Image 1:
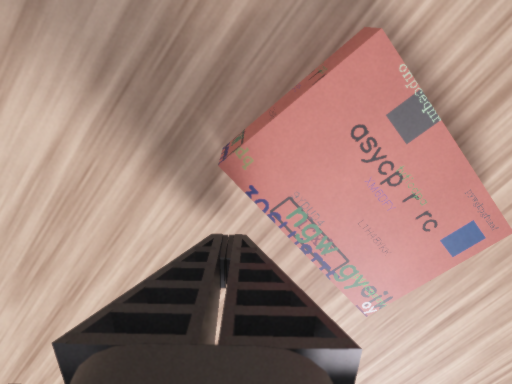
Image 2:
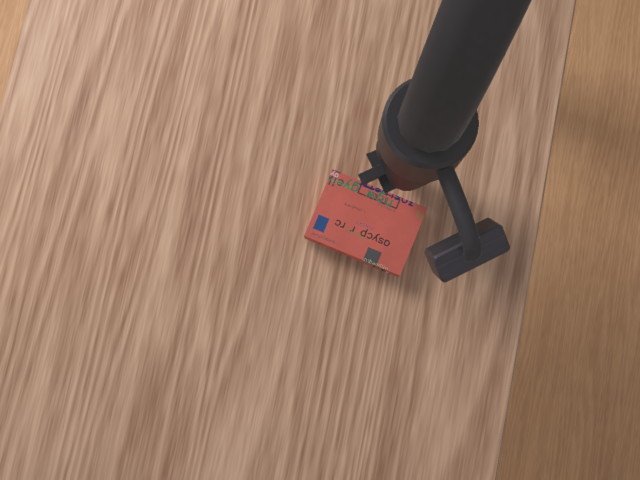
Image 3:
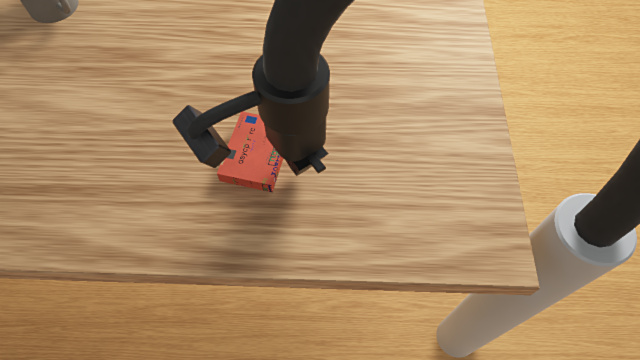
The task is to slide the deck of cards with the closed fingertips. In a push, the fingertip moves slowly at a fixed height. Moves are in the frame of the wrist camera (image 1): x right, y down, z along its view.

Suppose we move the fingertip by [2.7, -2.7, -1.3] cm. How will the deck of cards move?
It slides, and turns clockwise by about 20° (seen from above).

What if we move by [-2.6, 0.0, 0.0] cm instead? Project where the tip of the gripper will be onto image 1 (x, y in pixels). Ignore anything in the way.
[167, 248]

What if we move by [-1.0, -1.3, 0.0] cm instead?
[206, 219]
